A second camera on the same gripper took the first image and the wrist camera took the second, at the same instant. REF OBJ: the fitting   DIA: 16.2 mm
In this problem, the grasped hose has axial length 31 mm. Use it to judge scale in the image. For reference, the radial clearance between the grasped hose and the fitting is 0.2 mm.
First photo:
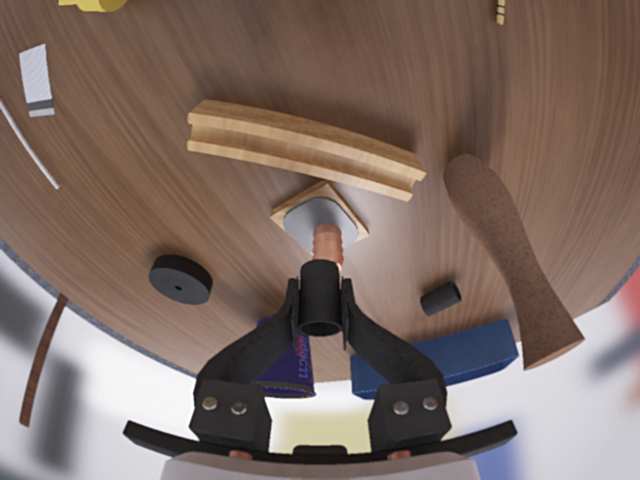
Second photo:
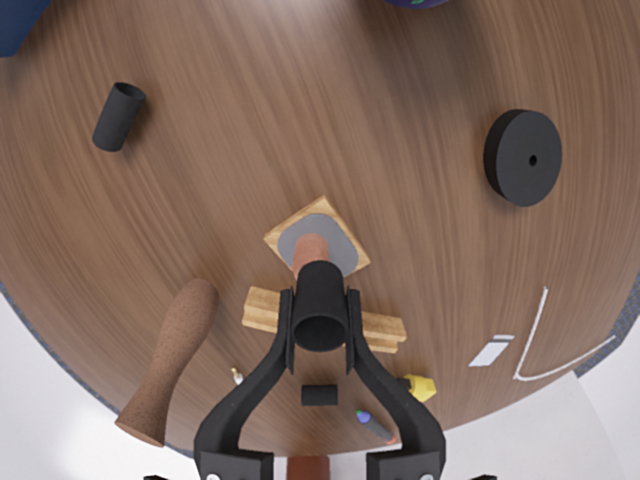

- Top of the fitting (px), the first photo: [328, 268]
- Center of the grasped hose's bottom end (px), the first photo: [319, 270]
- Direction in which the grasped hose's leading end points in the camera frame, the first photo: [0.00, -0.75, 0.66]
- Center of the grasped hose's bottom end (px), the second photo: [320, 279]
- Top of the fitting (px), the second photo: [310, 275]
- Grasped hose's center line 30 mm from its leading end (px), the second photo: [319, 332]
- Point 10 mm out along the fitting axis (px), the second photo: [309, 291]
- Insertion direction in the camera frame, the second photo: [0.00, -0.48, 0.88]
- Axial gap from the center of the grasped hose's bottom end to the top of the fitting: 1.4 mm
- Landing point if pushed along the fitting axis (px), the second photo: [320, 277]
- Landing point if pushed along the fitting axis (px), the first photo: [319, 267]
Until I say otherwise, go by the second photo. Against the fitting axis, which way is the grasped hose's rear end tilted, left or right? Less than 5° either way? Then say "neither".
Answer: neither
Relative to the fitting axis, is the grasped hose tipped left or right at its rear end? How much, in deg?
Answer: 0°
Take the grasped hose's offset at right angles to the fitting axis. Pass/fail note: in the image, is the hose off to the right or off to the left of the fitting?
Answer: Off to the right
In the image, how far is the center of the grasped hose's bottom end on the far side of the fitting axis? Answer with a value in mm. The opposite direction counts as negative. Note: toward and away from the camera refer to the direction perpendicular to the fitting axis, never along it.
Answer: 0.5
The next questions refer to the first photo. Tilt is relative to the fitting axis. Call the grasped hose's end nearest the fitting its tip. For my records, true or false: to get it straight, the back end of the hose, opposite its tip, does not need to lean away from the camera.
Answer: True
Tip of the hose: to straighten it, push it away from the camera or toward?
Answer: Away
